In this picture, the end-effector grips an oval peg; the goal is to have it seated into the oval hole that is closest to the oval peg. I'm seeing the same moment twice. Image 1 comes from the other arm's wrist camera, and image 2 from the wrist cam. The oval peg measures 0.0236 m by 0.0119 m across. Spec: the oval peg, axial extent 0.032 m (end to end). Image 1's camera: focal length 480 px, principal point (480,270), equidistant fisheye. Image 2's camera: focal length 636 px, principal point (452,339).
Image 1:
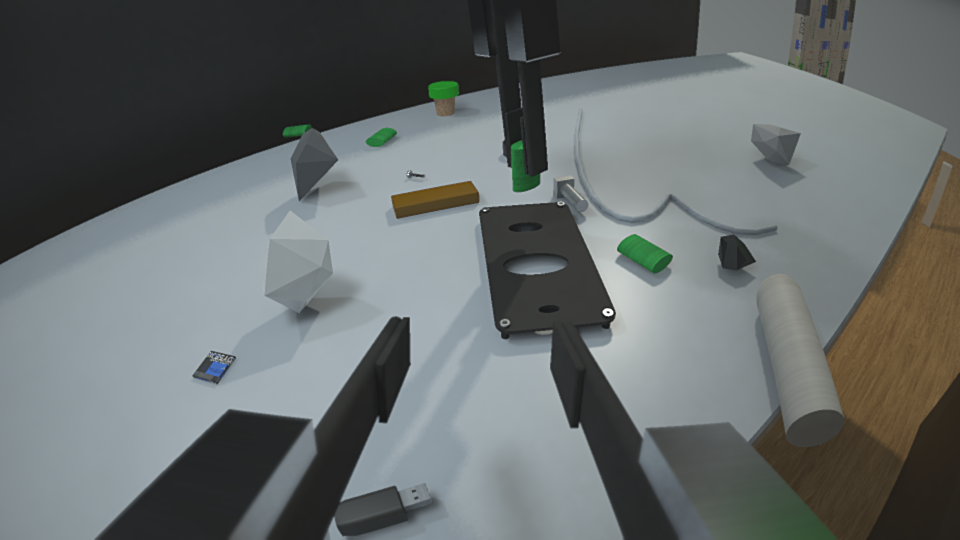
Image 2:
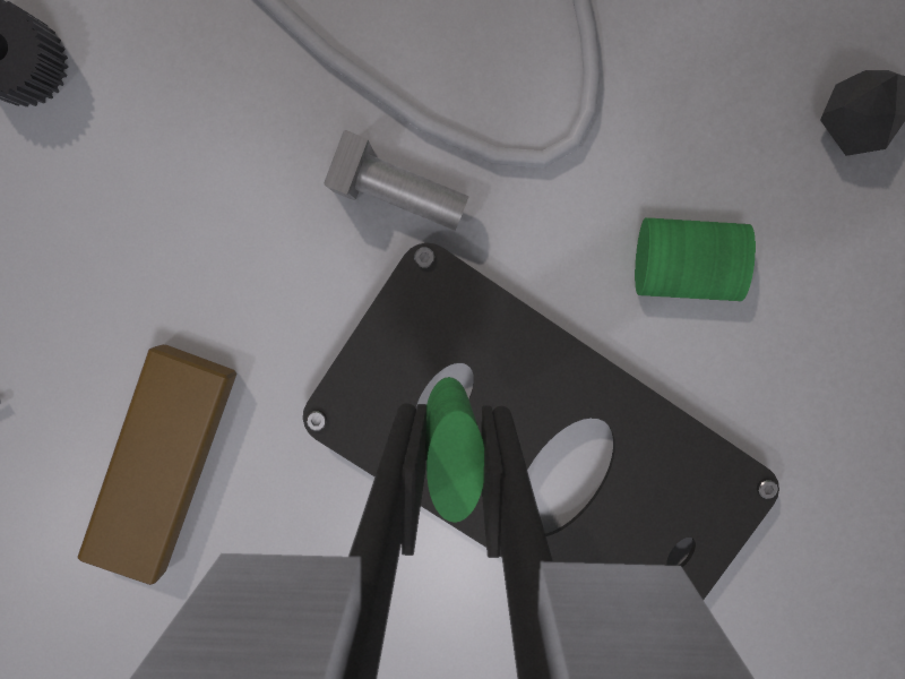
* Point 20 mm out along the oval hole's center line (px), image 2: (445,414)
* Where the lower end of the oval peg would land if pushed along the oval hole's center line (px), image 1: (526,226)
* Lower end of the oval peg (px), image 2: (447,422)
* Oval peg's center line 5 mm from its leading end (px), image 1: (526,179)
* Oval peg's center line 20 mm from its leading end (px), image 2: (452,448)
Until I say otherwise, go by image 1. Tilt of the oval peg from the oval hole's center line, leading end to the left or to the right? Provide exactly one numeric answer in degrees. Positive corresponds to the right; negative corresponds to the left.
0.8
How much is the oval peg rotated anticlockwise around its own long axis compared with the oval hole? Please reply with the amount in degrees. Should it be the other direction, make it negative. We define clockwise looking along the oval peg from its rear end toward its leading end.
32.5
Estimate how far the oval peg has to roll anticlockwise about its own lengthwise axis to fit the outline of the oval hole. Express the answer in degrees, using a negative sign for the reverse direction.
-32.5
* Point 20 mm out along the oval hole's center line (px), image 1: (525,202)
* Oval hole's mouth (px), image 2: (444,399)
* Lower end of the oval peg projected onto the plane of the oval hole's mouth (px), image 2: (445,396)
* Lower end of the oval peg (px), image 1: (526,185)
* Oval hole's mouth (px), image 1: (525,227)
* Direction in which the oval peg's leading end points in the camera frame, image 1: [0.07, 0.77, 0.63]
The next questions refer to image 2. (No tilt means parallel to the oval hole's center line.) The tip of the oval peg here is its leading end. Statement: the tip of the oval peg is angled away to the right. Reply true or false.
false
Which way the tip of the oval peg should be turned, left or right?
It should be turned to the right.
